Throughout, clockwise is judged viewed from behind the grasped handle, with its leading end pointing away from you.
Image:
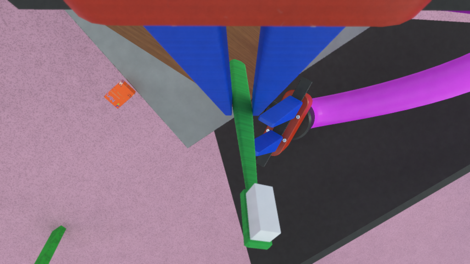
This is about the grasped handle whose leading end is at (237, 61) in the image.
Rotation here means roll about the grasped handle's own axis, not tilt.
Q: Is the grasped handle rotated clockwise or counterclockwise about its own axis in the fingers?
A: Clockwise
